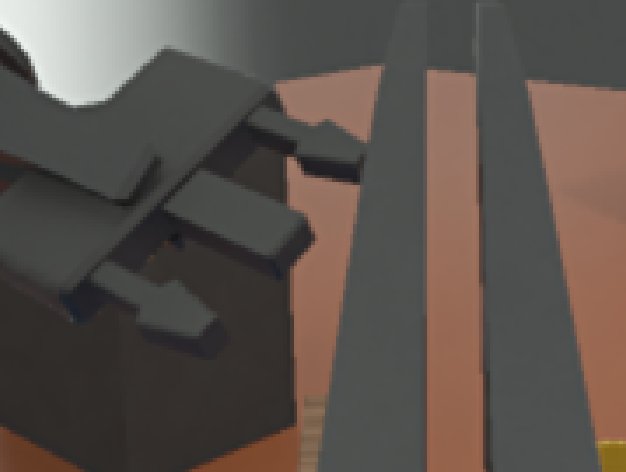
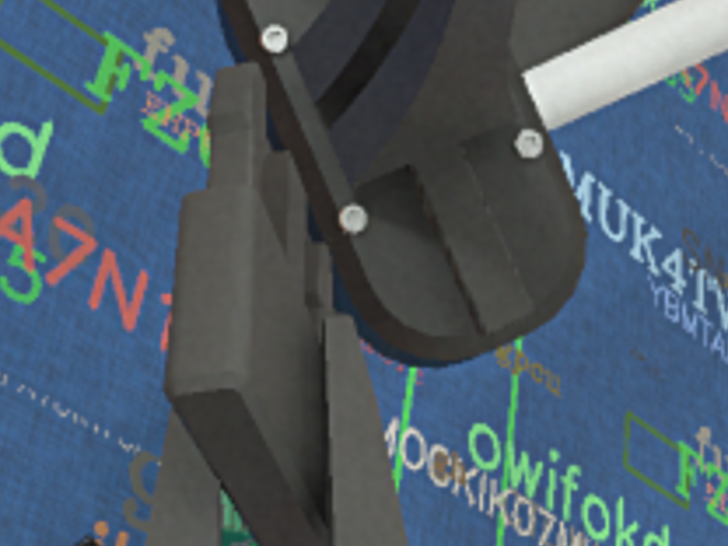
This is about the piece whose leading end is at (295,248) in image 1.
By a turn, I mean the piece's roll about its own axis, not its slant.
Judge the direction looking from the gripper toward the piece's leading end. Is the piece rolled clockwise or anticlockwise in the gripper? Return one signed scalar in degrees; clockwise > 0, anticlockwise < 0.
-17
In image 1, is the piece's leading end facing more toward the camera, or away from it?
Toward
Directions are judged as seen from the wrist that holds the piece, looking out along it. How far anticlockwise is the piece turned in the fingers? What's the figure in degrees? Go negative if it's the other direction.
17
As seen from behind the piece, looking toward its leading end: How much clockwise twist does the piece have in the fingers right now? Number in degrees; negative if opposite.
-17
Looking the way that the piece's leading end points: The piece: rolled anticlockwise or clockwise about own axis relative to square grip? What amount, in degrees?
Anticlockwise, 17°
